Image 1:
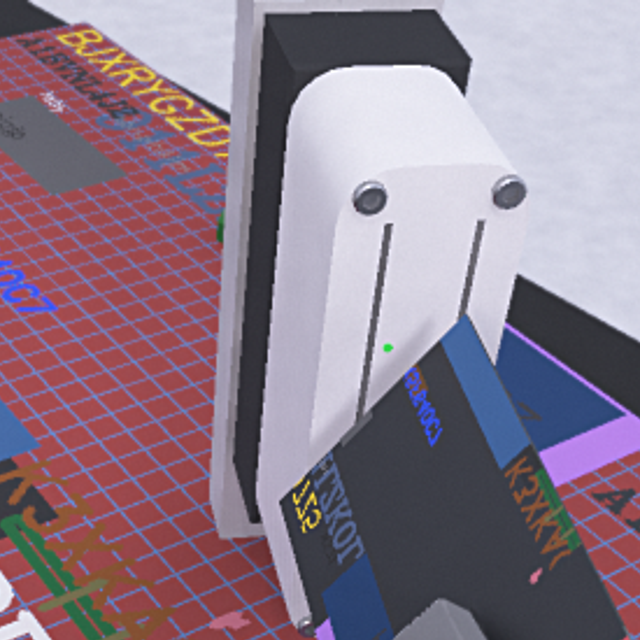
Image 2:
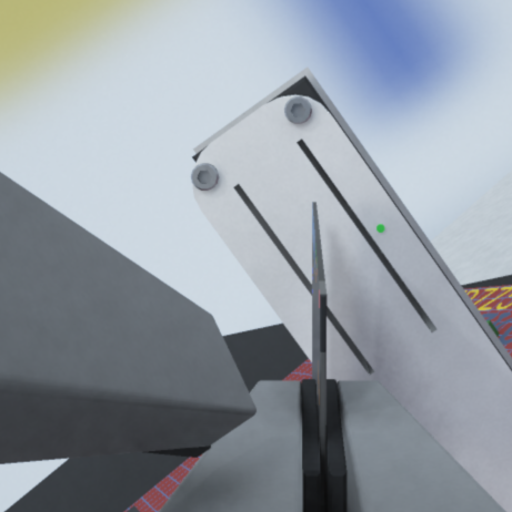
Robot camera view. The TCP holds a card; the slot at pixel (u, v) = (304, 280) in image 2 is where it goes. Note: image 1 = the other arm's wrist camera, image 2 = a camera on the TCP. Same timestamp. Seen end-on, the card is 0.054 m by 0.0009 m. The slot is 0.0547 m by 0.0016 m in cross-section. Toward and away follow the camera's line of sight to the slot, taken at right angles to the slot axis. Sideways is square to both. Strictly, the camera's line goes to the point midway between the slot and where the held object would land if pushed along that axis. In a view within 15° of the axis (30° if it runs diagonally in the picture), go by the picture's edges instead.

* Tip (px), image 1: (368, 412)
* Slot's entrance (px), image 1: (369, 348)
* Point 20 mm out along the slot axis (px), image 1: (396, 409)
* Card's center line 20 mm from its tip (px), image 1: (394, 480)
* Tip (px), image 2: (314, 321)
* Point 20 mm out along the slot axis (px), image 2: (304, 299)
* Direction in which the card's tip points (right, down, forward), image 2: [0.00, -0.17, 0.99]
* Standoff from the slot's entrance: 12 mm
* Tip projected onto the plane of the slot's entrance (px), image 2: (313, 310)
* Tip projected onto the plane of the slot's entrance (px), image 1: (354, 377)
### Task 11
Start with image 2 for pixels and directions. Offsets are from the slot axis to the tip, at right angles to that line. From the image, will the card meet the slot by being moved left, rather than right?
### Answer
Yes
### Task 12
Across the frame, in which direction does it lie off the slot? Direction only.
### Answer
right
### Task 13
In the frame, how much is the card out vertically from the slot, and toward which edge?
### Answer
7 mm, toward the bottom edge
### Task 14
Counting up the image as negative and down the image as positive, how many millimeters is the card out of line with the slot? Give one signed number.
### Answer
+7 mm
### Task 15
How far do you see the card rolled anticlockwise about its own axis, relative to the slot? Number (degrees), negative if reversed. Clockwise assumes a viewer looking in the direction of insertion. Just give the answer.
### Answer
-35
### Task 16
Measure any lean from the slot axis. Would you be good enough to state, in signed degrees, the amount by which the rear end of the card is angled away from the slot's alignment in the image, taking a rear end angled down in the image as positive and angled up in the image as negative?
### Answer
+2°
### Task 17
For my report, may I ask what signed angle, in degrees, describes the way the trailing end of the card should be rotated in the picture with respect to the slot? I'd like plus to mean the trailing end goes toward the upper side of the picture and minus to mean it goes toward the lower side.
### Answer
+2°
